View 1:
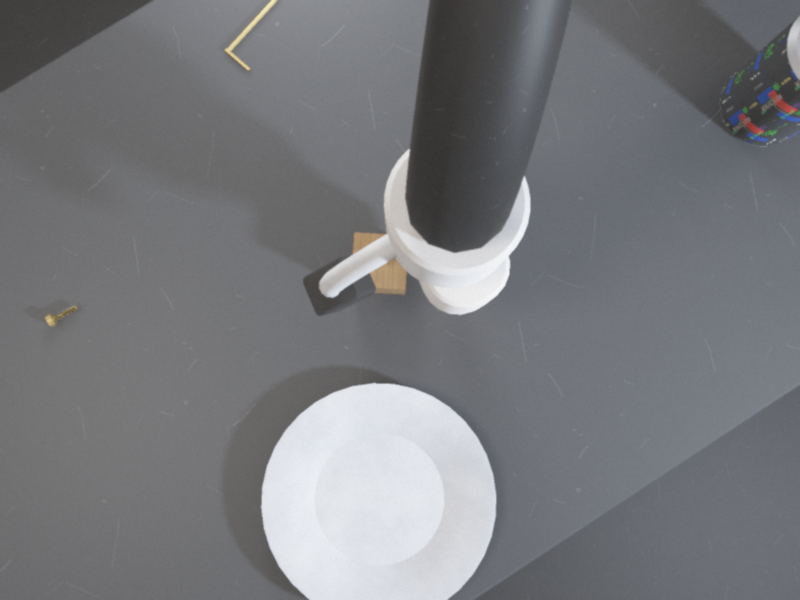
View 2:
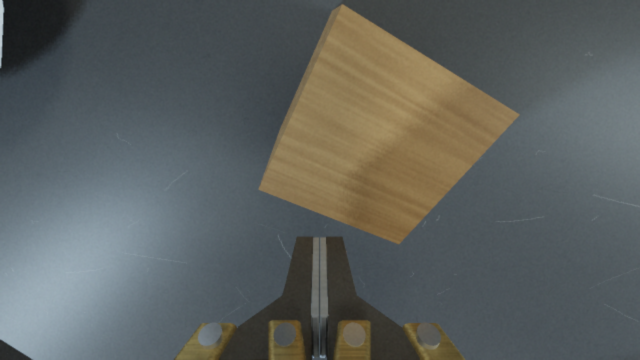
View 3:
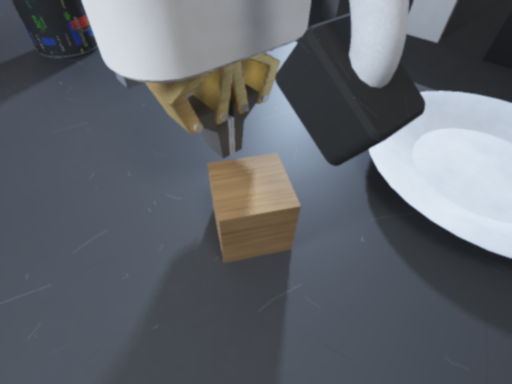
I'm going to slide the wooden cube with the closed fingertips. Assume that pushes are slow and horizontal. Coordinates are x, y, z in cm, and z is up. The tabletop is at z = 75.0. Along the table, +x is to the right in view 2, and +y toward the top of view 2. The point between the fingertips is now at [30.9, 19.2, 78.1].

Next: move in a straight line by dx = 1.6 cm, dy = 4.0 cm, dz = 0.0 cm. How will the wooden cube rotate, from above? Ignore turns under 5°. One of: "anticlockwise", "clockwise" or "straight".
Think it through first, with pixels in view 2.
The push goes from [319, 258] to [382, 147].
In view 2, it goes mostly up.
The center of mass is at [364, 123]. Projected to the push's height, it's at [371, 139].
The push's line passes right of the center of mass.
Pushing up, right of the center of mass, turns it counterclockwise.
Answer: anticlockwise

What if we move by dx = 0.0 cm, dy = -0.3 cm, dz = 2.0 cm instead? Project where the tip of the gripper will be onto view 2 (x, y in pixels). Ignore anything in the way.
[319, 323]
